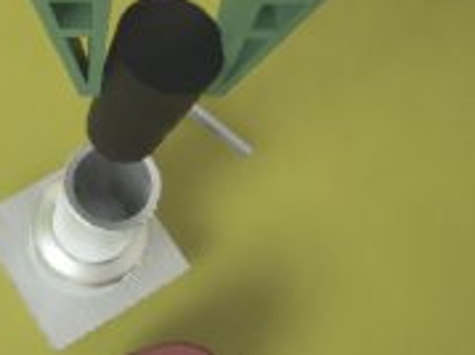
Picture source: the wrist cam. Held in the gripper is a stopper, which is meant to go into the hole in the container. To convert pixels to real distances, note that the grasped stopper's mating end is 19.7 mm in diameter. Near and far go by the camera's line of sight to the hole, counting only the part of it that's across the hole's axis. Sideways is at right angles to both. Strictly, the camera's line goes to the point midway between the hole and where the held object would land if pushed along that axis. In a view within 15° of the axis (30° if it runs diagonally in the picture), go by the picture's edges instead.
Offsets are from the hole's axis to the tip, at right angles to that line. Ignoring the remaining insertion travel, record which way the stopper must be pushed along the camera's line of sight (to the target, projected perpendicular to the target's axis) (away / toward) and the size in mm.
Toward, 7.1 mm

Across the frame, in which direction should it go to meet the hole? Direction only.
right

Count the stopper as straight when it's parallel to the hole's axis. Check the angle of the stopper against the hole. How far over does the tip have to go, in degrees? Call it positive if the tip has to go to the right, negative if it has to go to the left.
+3°

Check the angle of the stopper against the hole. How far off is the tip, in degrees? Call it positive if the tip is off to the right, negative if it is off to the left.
-3°

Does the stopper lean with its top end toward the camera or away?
away
